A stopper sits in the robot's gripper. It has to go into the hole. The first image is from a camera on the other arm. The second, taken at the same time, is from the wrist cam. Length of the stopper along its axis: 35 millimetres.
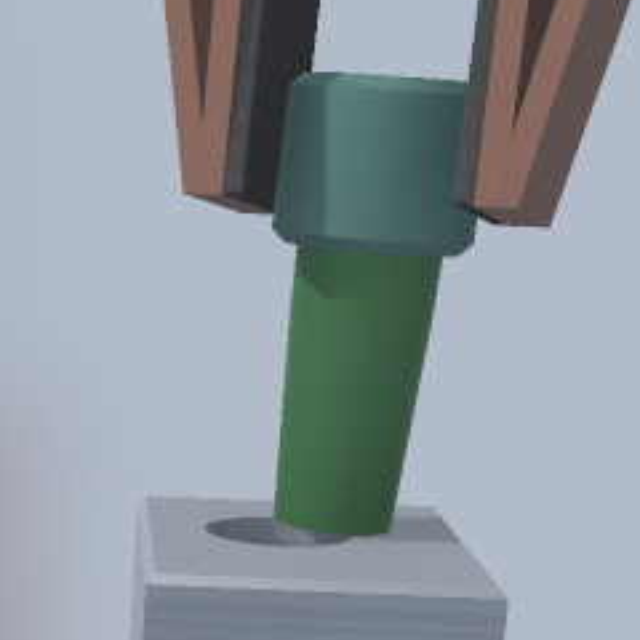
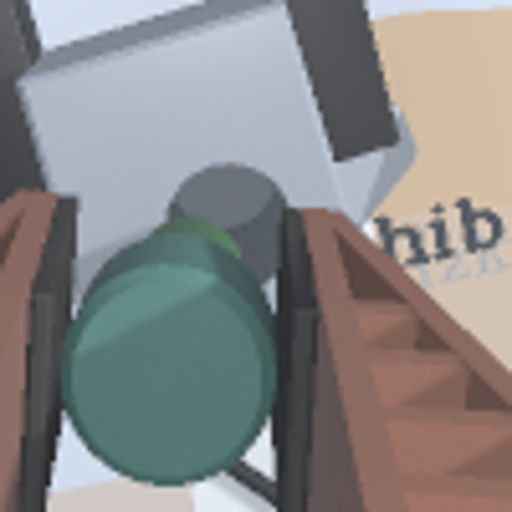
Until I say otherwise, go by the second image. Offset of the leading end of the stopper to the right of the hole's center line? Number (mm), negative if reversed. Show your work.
Tip at (189, 269), hole at (229, 228)
Gap along the axis ≈ 0.4 mm
Pushed straight in, it lands at (189, 268)
Its miss has a component of 39.6 px to the left
Scale that way ≈ 10.9 px/mm
Offset = 39.6 / 10.9 = 3.6 mm
Final answer: -3.6

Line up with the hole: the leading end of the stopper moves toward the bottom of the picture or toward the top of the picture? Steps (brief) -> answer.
Tip at (189, 269), hole at (229, 228)
Gap along the axis ≈ 0.4 mm
Pushed straight in, it lands at (189, 268)
Its miss has a component of 39.2 px toward the bottom of the picture
Scale that way ≈ 11.12 px/mm
Offset = 39.2 / 11.12 = 3.5 mm
Final answer: up

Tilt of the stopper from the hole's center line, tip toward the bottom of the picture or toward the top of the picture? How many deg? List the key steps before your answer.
Tip at (189, 269)
30 mm back along its center line: (170, 359)
If it were straight, that would be at (189, 351)
The difference has a component of 8.4 px toward the bottom of the picture
At about 13.81 px/mm, that's 8.4 / 13.81 = 0.6 mm
Its rear end leans asin(0.6 / 30) = 1° that way, so its tip points toward the top of the picture
Final answer: up, 1°

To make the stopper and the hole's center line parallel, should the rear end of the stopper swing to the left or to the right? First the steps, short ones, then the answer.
Tip at (189, 269)
30 mm back along its center line: (170, 359)
If it were straight, that would be at (189, 351)
The difference has a component of 19.2 px to the left
At about 13.43 px/mm, that's 19.2 / 13.43 = 1.4 mm
Its rear end leans asin(1.4 / 30) = 3° that way, so its tip points to the right
Final answer: right
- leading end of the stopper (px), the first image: (331, 523)
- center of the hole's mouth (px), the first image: (278, 531)
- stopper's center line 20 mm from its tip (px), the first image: (366, 275)
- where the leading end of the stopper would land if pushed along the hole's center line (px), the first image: (331, 528)

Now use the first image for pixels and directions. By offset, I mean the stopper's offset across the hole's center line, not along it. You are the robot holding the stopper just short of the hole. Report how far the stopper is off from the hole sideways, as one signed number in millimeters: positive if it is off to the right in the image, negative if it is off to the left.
+4.2 mm
